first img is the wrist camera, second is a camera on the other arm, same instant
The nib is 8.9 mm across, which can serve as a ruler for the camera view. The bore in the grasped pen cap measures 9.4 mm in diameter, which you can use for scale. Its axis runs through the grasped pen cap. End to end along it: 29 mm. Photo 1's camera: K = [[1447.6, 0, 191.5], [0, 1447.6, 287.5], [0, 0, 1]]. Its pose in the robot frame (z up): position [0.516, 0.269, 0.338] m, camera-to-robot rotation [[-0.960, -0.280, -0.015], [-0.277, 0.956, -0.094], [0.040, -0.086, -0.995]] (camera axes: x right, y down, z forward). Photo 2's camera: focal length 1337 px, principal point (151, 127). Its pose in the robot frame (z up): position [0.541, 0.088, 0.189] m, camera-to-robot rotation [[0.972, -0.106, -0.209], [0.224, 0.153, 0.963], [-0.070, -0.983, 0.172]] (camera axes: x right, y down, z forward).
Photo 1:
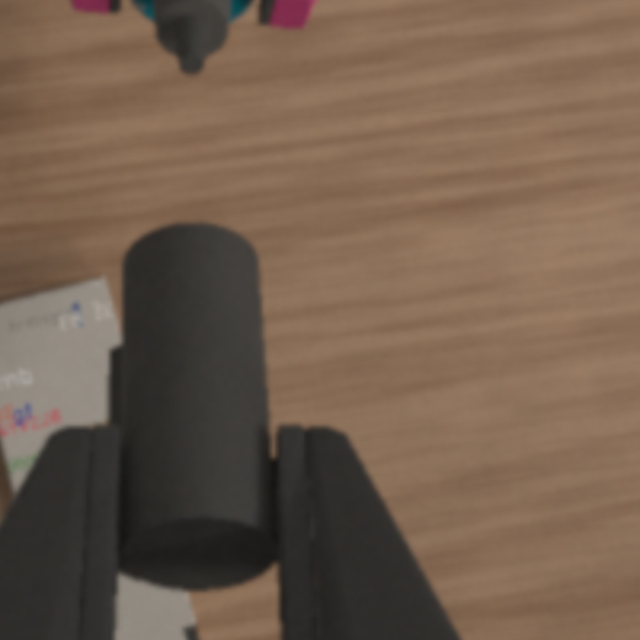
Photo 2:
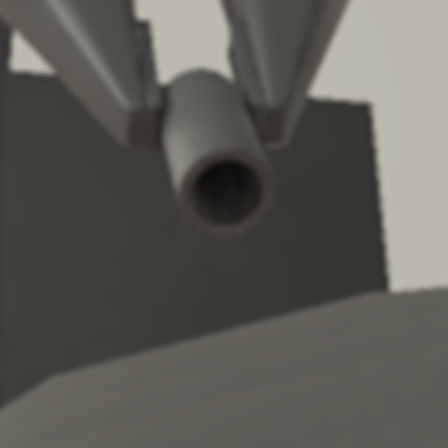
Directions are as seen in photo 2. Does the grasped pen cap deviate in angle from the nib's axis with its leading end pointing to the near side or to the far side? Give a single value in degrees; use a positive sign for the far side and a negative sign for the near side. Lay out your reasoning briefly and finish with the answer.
Leading end at (226, 192)
20 mm back along its center line: (207, 131)
If it were straight, that would be at (211, 121)
The difference has a component of 9.0 px to the far side
At about 6.3 px/mm, that's 9.0 / 6.3 = 1.4 mm
Its back end leans asin(1.4 / 20) = 4° that way, so its leading end points to the near side
Answer: -4
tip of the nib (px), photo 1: (191, 65)
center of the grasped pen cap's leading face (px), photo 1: (190, 264)
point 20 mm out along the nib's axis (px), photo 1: (190, 199)
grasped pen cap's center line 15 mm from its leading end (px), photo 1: (194, 403)
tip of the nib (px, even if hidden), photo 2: (256, 338)
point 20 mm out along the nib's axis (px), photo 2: (235, 239)
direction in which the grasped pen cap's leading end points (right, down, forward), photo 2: [0.09, 0.39, -0.92]
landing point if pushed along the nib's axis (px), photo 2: (256, 330)
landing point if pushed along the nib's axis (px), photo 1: (191, 57)
